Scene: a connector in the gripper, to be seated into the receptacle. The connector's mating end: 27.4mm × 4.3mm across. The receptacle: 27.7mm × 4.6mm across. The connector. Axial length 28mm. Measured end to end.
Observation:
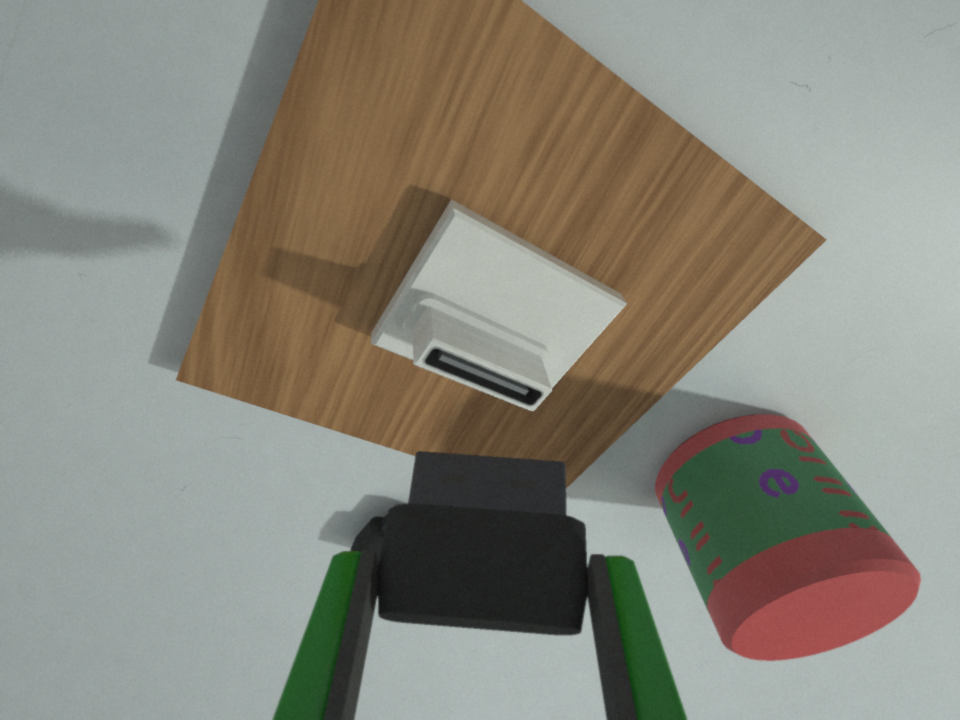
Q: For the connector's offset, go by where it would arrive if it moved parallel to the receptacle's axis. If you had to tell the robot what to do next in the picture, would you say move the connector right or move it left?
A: I'd say move it right.
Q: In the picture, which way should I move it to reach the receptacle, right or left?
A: right
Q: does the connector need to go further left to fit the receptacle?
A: no
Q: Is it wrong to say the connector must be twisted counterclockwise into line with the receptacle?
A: Yes
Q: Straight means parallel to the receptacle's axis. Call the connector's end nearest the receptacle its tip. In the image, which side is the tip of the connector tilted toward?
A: Right
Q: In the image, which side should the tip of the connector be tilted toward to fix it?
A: Left
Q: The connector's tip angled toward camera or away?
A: toward
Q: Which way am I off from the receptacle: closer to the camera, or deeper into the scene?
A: Deeper into the scene.
